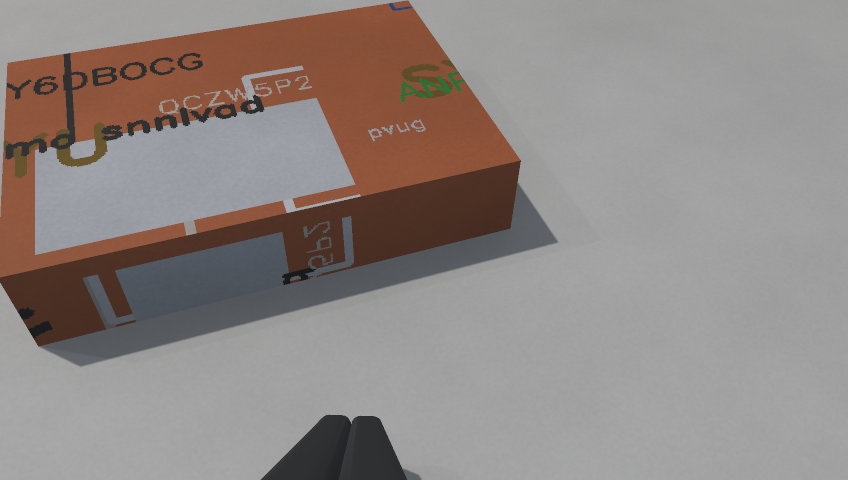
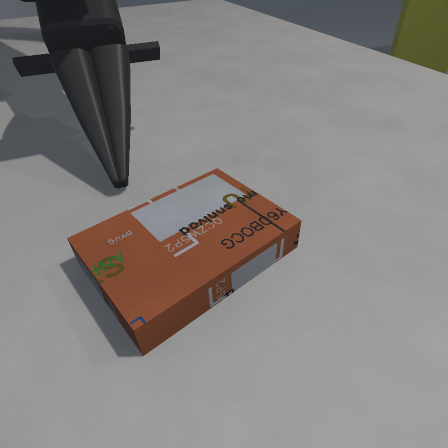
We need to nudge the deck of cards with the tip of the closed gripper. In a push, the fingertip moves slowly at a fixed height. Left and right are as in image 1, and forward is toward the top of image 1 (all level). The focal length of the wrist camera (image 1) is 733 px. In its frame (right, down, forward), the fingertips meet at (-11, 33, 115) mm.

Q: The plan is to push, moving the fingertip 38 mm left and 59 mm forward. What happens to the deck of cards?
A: It slides, and turns clockwise by about 20° (seen from above).

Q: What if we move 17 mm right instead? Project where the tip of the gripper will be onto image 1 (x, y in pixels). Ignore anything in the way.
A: (461, 449)
